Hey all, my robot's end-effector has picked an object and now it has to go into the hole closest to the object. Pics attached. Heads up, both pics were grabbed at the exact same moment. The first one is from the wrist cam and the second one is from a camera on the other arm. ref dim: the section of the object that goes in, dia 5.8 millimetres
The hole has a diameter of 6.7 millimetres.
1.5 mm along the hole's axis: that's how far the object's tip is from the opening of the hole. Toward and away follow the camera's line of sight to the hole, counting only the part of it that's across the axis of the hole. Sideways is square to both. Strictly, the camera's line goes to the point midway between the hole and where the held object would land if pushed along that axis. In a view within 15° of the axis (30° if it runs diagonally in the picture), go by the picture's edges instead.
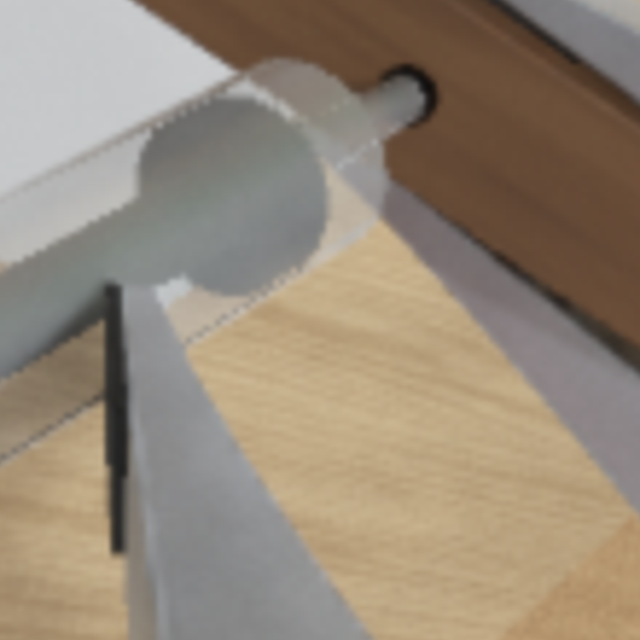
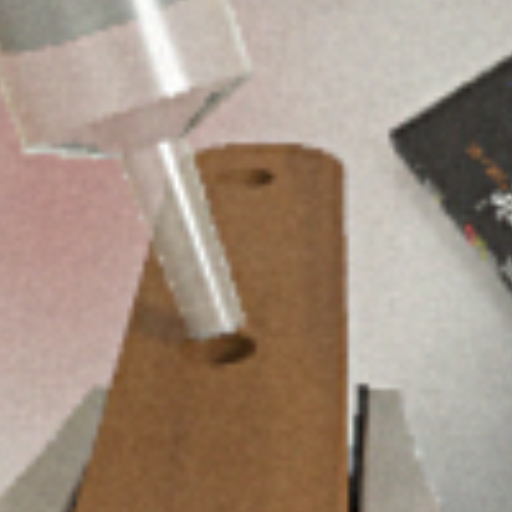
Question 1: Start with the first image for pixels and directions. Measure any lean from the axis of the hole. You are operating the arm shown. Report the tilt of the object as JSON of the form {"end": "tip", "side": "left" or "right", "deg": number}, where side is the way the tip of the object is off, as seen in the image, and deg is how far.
{"end": "tip", "side": "right", "deg": 19.4}

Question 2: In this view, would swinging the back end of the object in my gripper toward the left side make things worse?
Yes

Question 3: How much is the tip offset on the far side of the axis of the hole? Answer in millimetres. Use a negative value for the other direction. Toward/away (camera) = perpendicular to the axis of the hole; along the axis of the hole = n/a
0

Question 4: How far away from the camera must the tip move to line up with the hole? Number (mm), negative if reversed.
0

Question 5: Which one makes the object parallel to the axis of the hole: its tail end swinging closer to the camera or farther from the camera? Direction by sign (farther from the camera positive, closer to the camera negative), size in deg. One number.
-16.6

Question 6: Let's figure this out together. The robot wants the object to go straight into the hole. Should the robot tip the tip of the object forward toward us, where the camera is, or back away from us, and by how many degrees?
Back away from us, 16.6 degrees.

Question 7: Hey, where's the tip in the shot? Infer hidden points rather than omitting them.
(404, 98)

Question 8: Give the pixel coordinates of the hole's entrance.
(405, 96)

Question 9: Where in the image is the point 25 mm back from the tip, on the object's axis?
(261, 178)

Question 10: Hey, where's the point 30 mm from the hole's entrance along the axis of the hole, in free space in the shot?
(363, 177)

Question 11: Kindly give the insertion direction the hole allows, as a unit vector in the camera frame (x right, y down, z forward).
[0.30, -0.35, 0.89]

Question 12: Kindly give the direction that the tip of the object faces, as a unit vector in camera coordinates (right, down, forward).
[0.66, -0.38, 0.65]

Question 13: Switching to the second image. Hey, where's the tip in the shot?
(218, 331)

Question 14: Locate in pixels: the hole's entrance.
(217, 348)

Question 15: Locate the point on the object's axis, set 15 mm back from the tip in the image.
(156, 159)

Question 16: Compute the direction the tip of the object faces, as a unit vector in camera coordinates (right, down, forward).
[0.32, 0.93, 0.16]

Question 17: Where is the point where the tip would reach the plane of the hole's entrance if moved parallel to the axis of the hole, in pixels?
(219, 347)

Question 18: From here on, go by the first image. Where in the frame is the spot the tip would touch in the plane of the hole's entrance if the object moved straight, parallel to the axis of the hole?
(406, 94)

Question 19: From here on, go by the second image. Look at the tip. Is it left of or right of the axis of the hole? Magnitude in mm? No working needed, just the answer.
0 mm
